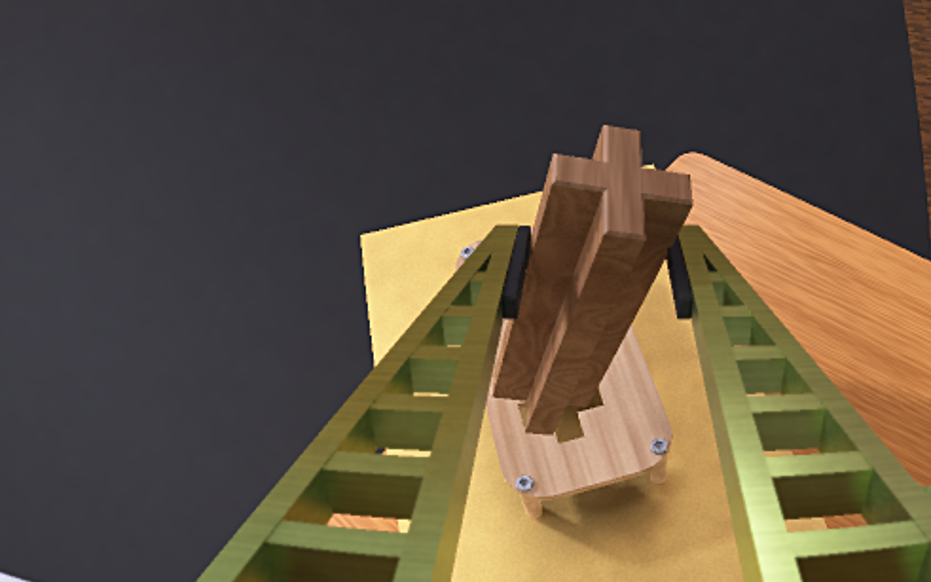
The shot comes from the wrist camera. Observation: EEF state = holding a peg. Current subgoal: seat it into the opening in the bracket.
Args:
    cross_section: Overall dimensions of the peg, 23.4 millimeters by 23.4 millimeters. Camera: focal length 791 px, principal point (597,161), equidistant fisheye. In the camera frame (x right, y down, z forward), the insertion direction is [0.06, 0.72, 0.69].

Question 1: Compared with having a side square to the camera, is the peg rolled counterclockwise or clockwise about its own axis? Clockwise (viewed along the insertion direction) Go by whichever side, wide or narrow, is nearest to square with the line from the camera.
counterclockwise
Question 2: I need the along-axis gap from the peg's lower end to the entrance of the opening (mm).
37 mm
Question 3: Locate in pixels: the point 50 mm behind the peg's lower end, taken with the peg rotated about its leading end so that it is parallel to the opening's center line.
(510,265)
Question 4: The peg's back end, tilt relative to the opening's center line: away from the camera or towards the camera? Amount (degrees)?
towards, 8 deg
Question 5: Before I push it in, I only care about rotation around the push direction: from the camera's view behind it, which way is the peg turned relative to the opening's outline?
Clockwise
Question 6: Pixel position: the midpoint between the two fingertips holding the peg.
(597,235)
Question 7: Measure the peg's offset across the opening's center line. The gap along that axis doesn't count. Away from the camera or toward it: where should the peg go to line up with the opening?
Away from it
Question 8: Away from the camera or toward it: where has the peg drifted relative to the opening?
Toward it
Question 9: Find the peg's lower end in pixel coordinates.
(540,391)
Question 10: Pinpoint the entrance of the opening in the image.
(561,404)
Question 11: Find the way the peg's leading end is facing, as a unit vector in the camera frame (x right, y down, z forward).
[-0.22, 0.65, 0.73]
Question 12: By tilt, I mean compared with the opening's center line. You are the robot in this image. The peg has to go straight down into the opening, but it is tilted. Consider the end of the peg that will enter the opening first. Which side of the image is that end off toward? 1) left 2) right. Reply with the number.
1
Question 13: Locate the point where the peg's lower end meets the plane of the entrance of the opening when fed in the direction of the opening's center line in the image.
(555,454)
